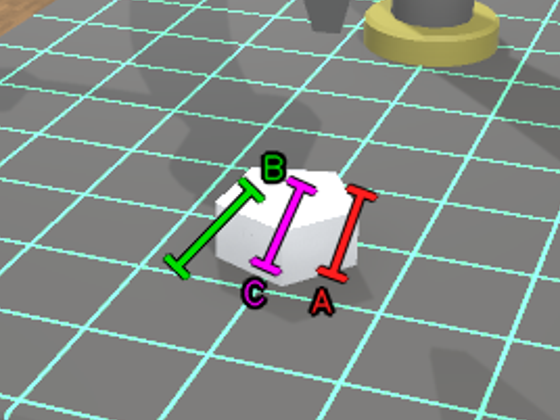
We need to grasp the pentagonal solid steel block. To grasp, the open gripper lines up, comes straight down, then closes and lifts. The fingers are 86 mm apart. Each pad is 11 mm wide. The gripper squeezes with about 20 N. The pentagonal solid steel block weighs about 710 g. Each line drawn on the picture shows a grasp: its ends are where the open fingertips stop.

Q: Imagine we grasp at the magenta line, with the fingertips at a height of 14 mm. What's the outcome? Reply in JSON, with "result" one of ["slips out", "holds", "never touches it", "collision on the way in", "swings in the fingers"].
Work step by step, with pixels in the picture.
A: Open fingertips: (265, 266) and (301, 186)
Way in: clear.
The fingers overlap it by 16 mm from their tips.
Width at the pads: 64 mm
Once gripped, the pads press on it about 10° from head-on.
Weight: about 710 g
Center of mass: (288, 223), 3 mm horizontally from the middle of where it's gripped
The pads can hold that.
Answer: {"result": "holds"}
